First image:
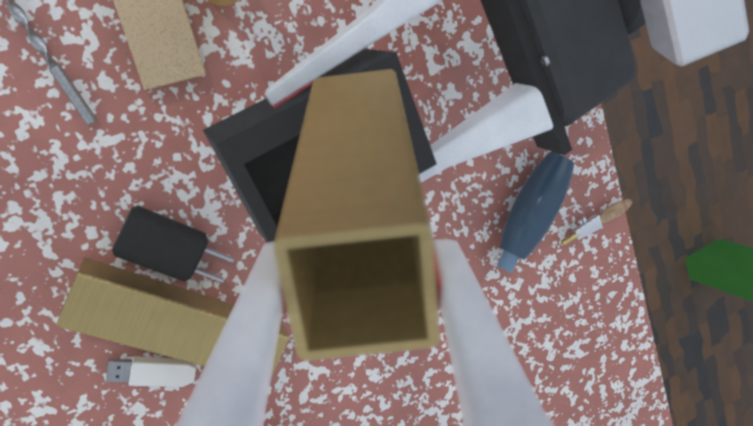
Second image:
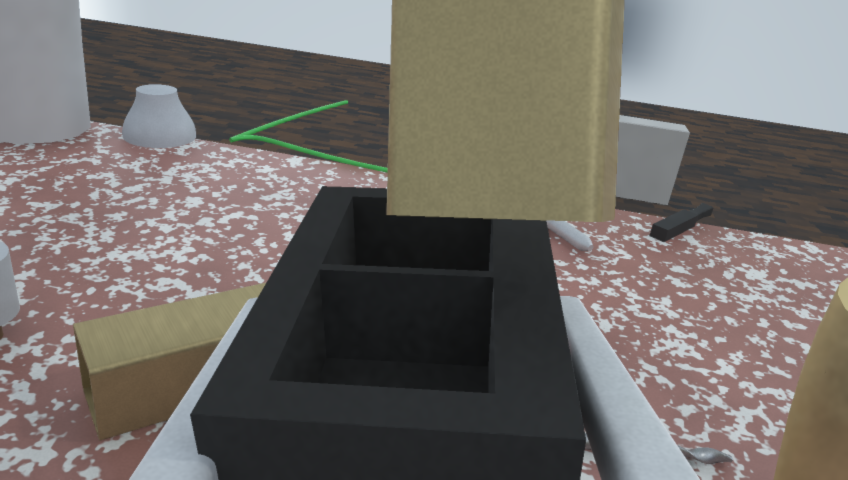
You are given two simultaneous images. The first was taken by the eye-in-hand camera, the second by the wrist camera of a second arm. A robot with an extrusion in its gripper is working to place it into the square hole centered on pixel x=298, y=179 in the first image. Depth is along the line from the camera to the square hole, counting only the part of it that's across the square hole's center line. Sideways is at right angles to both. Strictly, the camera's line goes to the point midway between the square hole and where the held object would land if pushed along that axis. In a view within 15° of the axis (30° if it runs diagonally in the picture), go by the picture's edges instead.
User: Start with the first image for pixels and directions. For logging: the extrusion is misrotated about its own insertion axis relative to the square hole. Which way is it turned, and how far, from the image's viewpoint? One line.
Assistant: clockwise 15 degrees

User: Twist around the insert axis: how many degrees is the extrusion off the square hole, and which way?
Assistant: 15°, clockwise

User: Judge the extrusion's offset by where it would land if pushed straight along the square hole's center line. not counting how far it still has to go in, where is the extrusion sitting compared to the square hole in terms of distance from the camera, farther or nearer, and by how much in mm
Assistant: farther, 1.5 mm

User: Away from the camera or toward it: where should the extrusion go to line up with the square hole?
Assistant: Toward it

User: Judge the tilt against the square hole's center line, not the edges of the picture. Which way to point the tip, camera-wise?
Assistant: Toward the camera.

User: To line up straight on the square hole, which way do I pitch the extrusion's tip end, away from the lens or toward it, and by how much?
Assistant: Toward the lens, 14°

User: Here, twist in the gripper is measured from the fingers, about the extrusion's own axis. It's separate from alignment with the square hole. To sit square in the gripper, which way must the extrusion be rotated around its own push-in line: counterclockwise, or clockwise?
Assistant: It must be rotated clockwise, by 6 degrees.

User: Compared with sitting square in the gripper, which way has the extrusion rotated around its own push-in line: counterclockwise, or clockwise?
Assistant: It has rotated counterclockwise, by 6 degrees.

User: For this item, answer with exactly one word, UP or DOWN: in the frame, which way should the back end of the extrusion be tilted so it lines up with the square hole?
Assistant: UP

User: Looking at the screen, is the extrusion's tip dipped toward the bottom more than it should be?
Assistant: No

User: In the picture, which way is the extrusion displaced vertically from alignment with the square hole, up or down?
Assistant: Up

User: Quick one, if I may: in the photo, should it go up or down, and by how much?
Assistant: Down, 33.2 mm

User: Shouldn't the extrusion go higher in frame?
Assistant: No
